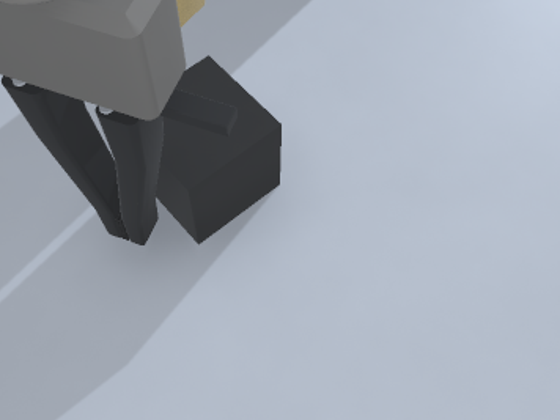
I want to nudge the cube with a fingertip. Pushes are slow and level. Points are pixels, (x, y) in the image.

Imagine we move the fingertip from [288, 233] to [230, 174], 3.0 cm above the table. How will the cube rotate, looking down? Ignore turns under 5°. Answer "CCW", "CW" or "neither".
neither
